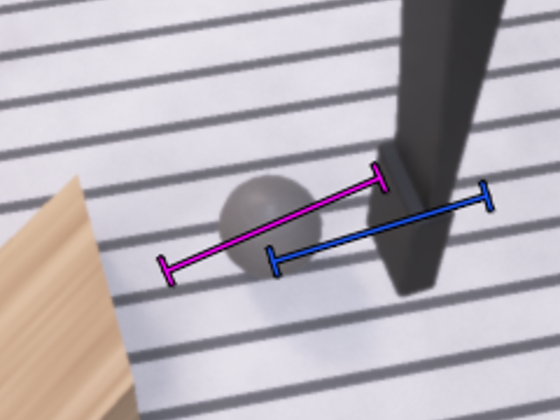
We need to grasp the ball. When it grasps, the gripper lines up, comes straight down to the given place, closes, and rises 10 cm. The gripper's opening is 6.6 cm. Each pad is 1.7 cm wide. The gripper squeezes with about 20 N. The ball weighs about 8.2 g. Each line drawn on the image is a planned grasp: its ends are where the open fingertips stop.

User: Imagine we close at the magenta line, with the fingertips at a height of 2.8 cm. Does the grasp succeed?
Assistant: No.
